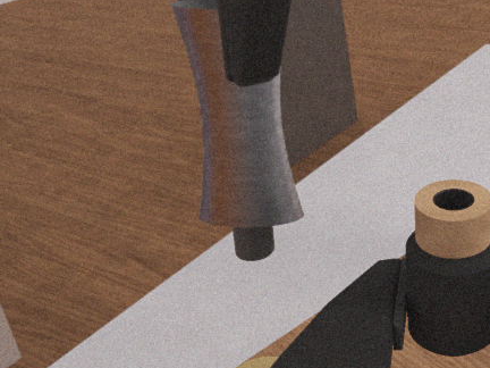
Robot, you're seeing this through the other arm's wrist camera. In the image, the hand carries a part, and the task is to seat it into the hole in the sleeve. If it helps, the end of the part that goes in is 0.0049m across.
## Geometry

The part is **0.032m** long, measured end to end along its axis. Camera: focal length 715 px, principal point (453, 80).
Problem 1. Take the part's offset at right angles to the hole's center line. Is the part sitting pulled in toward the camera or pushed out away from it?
Pulled in toward the camera, 9 mm.
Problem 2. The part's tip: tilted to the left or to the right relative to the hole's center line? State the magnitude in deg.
left, 1°
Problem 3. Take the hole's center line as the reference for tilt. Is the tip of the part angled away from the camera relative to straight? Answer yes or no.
no
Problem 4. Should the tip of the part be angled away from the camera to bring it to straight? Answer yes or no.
yes
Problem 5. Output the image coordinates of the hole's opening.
(453, 199)
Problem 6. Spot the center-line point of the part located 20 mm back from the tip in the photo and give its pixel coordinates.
(240, 105)
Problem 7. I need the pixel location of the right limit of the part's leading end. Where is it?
(274, 249)
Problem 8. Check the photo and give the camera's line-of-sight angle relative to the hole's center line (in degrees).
59°
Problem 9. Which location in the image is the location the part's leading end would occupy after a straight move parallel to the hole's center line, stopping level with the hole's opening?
(255, 252)
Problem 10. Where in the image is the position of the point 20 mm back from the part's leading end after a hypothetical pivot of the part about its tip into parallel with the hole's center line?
(237, 107)
